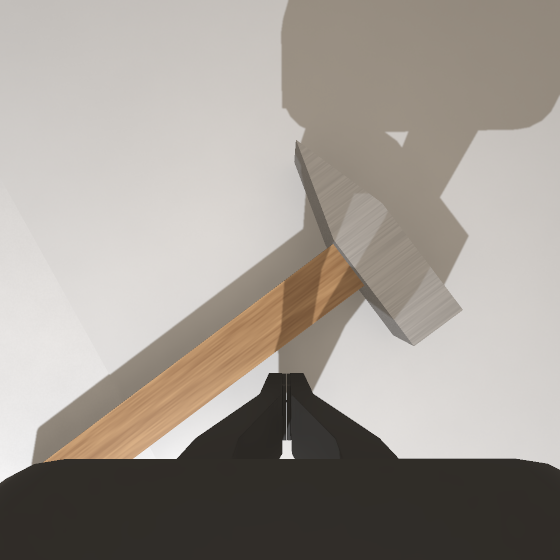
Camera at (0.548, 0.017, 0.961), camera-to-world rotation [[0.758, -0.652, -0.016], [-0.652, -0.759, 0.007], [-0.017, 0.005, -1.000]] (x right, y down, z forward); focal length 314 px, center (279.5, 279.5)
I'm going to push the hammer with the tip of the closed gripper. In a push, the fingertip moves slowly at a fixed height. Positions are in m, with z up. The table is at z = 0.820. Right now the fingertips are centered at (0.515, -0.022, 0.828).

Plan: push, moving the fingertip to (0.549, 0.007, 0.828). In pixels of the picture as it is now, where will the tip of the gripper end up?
(302, 295)

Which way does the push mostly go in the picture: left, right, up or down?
up

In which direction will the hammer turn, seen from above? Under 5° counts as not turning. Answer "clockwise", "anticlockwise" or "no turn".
clockwise

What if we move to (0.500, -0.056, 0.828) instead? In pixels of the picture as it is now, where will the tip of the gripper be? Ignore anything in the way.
(311, 482)

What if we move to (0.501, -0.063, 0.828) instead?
(323, 493)

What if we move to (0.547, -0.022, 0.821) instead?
(341, 345)
